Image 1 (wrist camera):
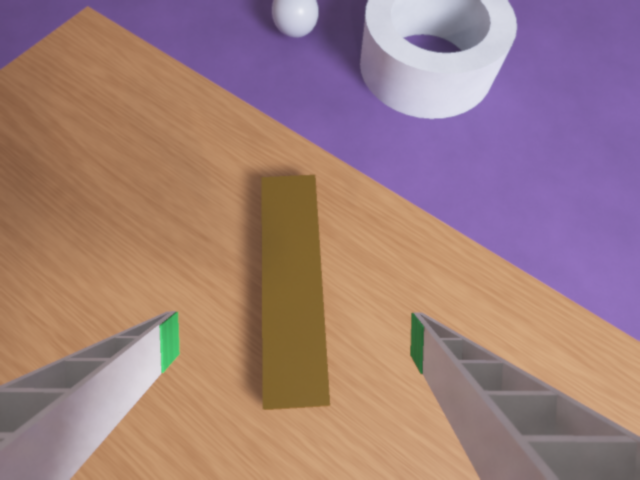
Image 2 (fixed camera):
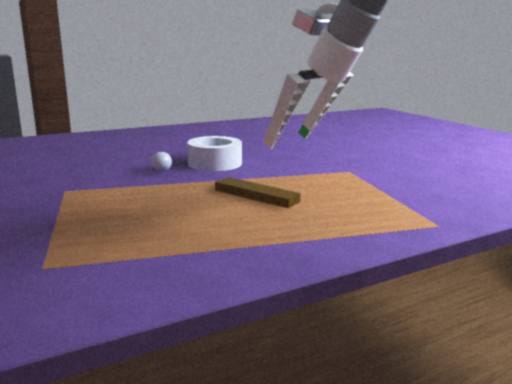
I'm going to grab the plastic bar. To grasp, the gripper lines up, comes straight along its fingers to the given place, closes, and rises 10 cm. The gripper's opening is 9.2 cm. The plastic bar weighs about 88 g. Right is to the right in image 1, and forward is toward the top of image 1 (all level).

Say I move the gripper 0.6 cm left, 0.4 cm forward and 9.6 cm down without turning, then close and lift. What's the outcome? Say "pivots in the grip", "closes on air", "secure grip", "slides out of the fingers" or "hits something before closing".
secure grip
